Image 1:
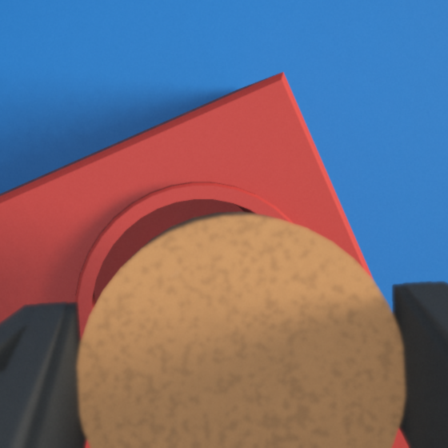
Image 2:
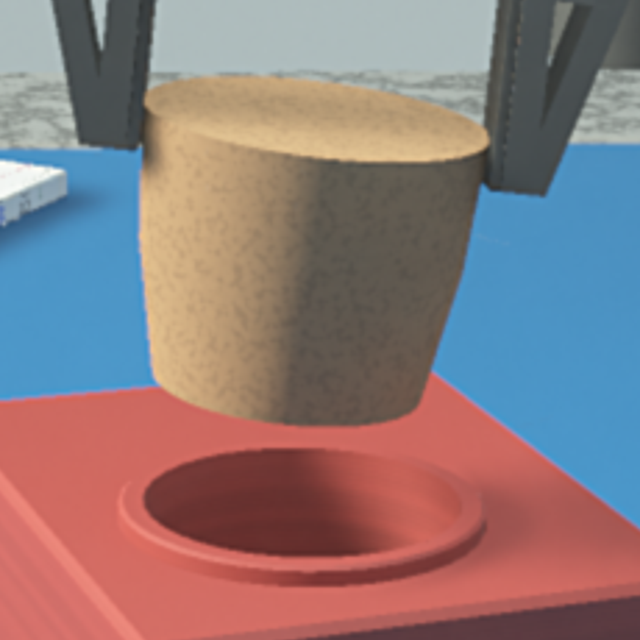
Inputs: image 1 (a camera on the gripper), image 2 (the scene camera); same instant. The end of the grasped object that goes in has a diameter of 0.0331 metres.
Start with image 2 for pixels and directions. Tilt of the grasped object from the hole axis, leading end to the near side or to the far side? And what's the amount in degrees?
Near side, 0.8°

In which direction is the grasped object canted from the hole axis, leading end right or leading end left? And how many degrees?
Left, 4.8°

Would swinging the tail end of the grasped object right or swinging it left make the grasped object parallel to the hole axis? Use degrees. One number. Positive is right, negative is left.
-4.8

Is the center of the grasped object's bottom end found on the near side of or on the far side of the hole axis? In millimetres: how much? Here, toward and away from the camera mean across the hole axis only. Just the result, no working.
Near side, 0.6 mm

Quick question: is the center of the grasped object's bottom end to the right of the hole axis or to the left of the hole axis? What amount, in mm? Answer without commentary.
Left, 1.9 mm

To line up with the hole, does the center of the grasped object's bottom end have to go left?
No
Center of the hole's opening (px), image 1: (202, 308)
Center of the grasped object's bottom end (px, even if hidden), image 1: (226, 321)
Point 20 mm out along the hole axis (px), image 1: (219, 337)
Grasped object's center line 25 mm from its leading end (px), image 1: (239, 371)
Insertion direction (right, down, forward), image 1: [-0.11, 0.01, 0.99]
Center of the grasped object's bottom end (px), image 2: (287, 383)
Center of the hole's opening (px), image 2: (303, 500)
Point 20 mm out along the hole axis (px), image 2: (307, 318)
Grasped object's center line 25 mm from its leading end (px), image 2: (313, 148)
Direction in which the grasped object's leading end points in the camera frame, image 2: [-0.13, 0.94, 0.31]
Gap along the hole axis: 13.0 mm
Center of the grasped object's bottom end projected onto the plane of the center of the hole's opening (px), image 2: (284, 501)
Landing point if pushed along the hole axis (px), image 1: (214, 304)

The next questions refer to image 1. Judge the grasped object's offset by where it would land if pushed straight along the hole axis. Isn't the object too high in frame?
Yes

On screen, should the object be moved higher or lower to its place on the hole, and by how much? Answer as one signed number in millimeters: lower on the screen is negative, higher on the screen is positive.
-0.7 mm
